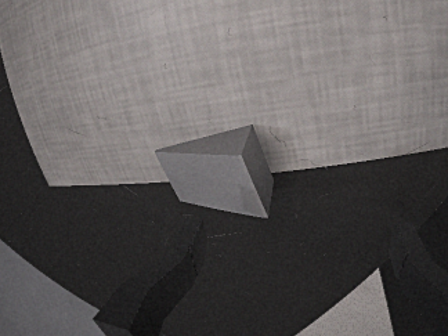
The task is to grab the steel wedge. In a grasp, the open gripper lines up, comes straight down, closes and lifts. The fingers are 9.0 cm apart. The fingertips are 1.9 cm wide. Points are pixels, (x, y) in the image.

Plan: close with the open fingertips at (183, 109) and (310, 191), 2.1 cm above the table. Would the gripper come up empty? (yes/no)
yes
